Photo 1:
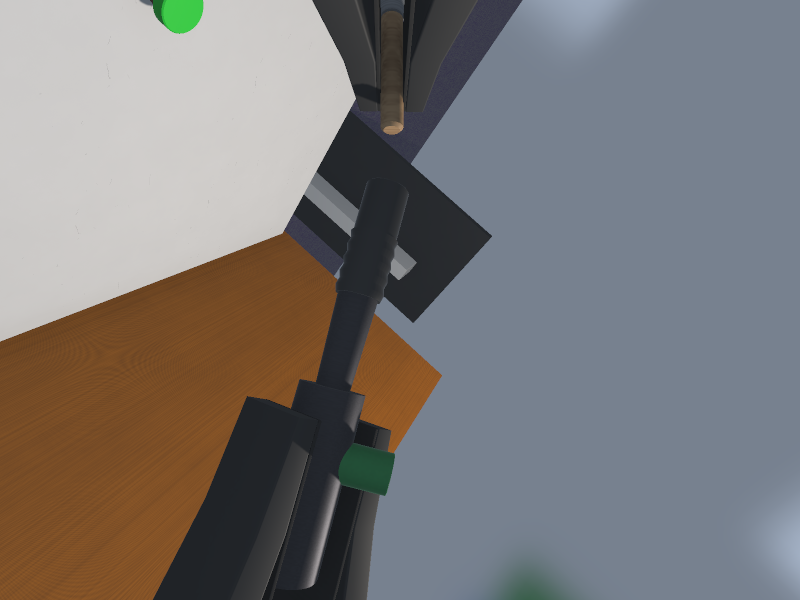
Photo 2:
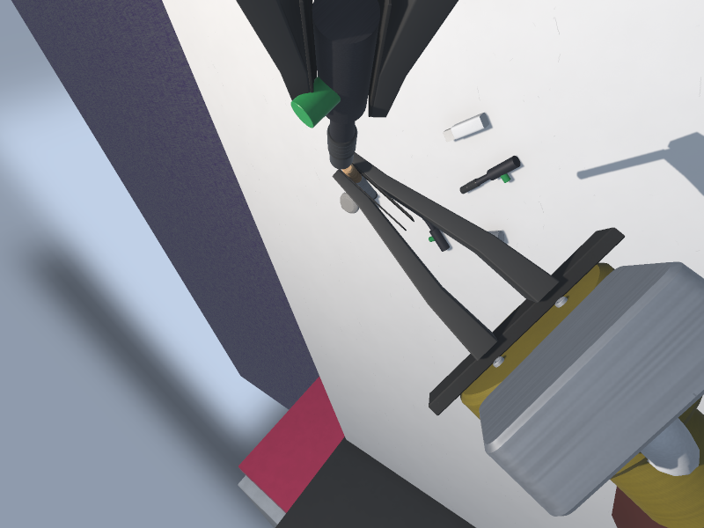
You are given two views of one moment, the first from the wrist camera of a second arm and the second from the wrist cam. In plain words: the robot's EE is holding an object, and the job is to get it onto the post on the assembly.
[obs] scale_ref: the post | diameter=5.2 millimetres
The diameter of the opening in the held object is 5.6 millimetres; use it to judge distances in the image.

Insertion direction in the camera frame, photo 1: [0.00, -0.99, 0.14]
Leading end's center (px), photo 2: (341, 158)

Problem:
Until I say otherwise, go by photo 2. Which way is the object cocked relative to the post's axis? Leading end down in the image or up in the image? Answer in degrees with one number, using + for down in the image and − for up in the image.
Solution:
+9

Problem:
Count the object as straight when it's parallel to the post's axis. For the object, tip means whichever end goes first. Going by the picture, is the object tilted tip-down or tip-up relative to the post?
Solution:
tip-down
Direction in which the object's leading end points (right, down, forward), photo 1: [0.25, -0.95, 0.19]
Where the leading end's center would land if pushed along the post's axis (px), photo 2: (347, 164)

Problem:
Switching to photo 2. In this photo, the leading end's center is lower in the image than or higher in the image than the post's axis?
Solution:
Higher

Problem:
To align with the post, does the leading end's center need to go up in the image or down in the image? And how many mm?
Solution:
Down, 1.1 mm
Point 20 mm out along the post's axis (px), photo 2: (338, 157)
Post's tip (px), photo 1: (391, 130)
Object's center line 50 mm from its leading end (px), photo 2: (343, 91)
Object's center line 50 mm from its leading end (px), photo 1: (325, 413)
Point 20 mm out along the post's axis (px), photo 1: (391, 216)
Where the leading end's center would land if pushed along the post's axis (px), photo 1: (388, 131)
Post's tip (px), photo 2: (347, 167)
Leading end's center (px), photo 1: (388, 188)

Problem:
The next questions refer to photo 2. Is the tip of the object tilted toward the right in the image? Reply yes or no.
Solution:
no

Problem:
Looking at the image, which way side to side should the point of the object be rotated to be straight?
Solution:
Right

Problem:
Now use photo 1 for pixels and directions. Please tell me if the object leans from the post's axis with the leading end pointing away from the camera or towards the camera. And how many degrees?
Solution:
Away, 3 degrees

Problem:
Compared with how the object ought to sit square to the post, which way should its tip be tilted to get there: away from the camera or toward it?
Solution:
Toward it

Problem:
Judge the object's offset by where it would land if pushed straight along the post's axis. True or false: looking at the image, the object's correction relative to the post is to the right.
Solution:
True

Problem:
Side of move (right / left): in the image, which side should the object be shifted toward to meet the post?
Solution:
Right
